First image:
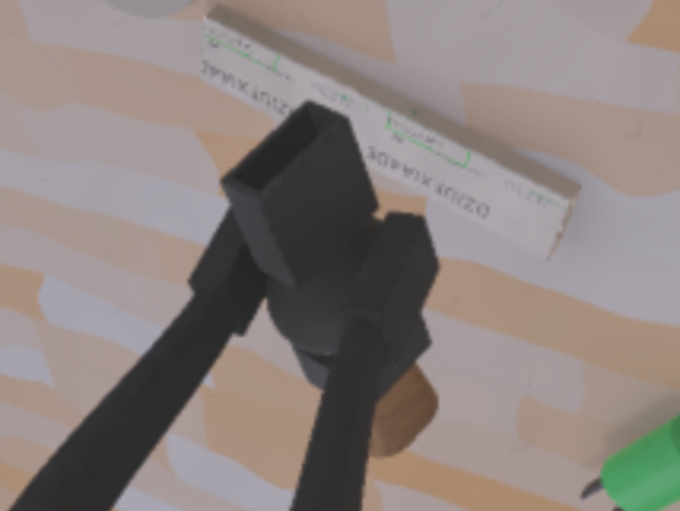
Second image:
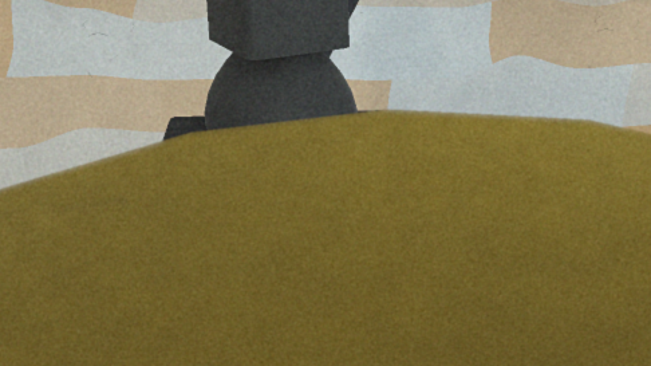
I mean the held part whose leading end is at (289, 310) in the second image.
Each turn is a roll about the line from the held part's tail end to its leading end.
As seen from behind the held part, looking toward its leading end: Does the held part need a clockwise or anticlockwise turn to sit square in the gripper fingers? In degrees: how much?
clockwise, 20°
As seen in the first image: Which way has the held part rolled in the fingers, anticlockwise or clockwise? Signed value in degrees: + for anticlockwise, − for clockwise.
-20
